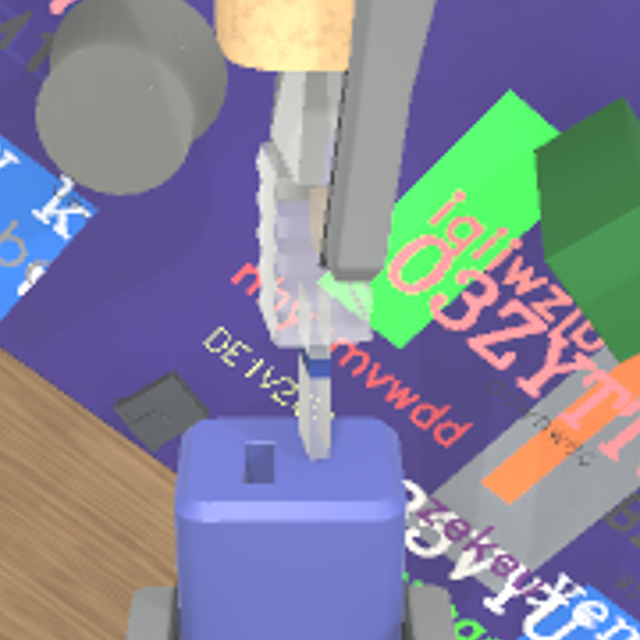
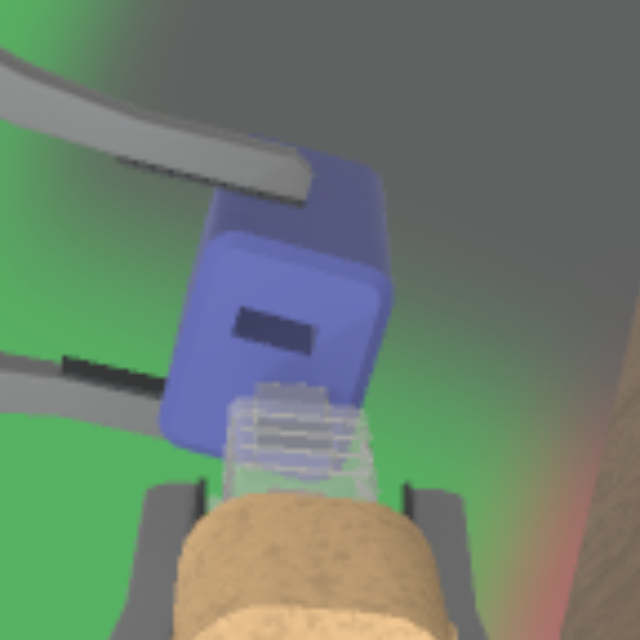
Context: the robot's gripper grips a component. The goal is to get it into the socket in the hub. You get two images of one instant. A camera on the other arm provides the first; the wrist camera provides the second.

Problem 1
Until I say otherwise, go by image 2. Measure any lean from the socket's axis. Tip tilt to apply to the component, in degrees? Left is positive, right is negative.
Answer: -3°
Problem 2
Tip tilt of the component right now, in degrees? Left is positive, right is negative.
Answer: +3°
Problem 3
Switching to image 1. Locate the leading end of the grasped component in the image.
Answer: (313, 444)
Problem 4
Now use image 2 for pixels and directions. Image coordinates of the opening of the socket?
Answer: (275, 332)
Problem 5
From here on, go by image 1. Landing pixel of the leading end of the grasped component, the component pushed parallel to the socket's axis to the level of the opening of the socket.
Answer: (313, 446)
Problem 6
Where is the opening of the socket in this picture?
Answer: (259, 462)
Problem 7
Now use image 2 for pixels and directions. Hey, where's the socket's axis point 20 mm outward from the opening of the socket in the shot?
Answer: (269, 411)
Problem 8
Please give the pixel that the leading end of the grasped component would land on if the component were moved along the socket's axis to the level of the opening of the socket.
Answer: (290, 392)
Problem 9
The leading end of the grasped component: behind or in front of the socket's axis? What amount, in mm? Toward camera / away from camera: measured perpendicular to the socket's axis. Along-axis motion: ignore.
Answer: 5.9 mm behind
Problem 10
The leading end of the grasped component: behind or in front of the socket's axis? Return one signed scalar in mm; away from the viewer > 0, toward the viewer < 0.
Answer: 5.9
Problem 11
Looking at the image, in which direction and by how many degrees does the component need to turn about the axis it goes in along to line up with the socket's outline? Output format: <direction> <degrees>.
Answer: clockwise 9
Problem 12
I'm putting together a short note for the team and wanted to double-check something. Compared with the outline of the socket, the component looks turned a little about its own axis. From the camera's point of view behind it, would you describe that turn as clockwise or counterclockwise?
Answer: Counterclockwise
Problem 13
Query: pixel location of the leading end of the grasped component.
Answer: (290, 393)
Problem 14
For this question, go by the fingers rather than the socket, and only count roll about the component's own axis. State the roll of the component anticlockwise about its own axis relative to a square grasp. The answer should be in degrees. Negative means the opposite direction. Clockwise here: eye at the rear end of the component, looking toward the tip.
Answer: -5
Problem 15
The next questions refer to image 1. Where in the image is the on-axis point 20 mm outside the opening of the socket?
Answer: (256, 280)
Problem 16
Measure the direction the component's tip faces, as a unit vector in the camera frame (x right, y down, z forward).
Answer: [0.00, 0.91, 0.42]
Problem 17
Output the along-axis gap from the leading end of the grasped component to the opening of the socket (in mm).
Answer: 0.3
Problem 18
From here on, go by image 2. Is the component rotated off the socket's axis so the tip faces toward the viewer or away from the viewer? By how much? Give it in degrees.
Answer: 1° toward
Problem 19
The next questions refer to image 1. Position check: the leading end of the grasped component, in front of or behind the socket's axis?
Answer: behind
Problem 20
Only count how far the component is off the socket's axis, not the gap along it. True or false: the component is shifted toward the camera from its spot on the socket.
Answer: False
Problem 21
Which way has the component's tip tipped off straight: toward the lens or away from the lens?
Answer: Toward the lens, by 3°.
